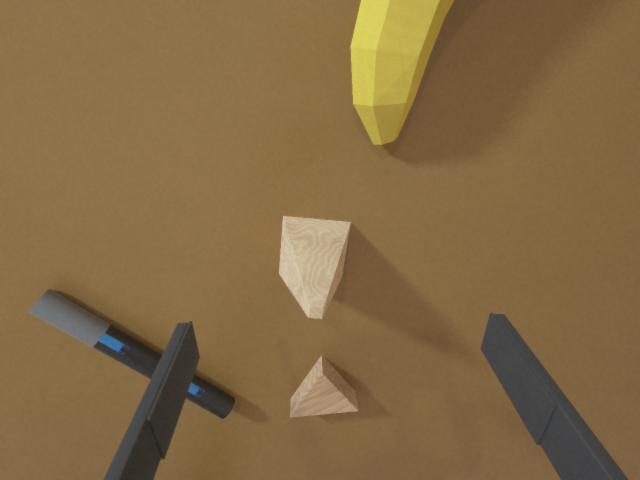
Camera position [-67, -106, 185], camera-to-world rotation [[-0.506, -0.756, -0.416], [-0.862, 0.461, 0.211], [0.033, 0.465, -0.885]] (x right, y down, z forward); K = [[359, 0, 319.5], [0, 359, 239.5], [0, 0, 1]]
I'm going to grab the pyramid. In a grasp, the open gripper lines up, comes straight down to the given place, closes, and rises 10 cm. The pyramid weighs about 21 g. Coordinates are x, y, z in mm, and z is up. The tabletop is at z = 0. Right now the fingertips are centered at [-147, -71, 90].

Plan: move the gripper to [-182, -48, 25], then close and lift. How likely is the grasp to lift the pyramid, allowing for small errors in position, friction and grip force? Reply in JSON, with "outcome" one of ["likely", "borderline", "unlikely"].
{"outcome": "unlikely"}

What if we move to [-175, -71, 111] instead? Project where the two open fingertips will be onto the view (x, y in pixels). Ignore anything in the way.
[233, 440] and [539, 429]

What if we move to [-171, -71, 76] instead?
[244, 352] and [487, 344]

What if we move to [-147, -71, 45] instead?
[223, 269] and [442, 263]

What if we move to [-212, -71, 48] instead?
[298, 361] and [488, 355]
